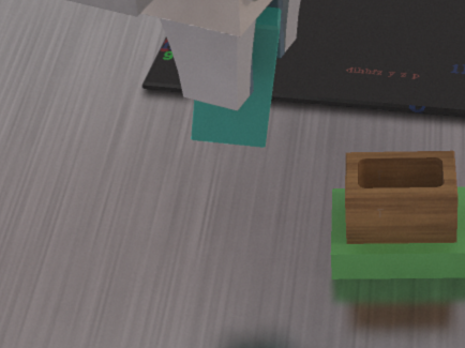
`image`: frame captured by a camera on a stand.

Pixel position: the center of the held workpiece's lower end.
(229, 134)
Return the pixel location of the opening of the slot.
(400, 172)
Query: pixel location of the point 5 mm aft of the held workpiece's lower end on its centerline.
(231, 114)
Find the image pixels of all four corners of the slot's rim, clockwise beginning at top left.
(358, 158), (442, 157), (444, 187), (357, 188)
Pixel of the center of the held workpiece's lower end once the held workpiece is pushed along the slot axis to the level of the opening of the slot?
(232, 177)
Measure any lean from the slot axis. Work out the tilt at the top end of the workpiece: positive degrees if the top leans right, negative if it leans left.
+9°
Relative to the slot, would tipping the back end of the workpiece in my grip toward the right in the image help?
No
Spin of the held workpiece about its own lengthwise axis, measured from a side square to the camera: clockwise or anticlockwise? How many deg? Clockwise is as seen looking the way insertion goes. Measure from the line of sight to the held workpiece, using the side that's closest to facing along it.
0°
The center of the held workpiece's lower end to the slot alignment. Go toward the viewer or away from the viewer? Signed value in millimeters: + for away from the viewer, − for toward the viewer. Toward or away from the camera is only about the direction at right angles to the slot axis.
-1
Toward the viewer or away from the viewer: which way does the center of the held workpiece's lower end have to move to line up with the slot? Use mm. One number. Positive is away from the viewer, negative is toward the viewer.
-1
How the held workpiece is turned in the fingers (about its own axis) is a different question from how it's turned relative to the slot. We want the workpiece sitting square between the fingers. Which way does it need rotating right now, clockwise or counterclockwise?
It needs rotating clockwise, by 23°.
